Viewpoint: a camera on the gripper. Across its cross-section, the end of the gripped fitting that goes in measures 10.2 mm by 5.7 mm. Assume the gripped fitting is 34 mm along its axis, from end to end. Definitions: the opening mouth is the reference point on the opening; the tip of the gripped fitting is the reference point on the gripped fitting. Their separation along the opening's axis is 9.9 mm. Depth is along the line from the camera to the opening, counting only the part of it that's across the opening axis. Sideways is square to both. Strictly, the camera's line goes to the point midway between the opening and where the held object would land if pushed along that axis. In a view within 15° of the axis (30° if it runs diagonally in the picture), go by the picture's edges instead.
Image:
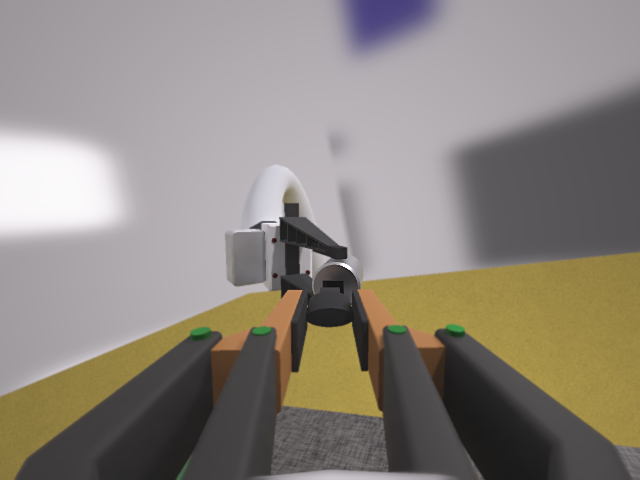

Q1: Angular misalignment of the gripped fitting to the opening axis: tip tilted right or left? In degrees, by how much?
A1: Left, 9°

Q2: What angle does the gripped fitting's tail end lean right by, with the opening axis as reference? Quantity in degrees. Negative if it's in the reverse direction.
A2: 9
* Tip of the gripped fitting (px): x=329, y=292
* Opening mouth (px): x=333, y=287
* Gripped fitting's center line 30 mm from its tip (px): x=329, y=314
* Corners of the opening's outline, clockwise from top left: x=323, y=280, x=343, y=281, x=343, y=294, x=323, y=293
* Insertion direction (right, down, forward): [0.15, -0.10, 0.98]
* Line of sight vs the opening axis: 18°
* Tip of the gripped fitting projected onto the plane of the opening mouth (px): x=333, y=287
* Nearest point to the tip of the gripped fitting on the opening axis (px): x=329, y=292
